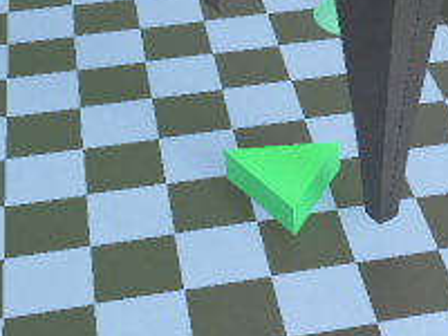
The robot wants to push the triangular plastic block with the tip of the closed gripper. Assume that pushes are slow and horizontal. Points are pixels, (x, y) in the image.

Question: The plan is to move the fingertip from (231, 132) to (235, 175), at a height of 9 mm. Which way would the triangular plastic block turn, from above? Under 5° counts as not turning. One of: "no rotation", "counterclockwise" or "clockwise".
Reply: counterclockwise
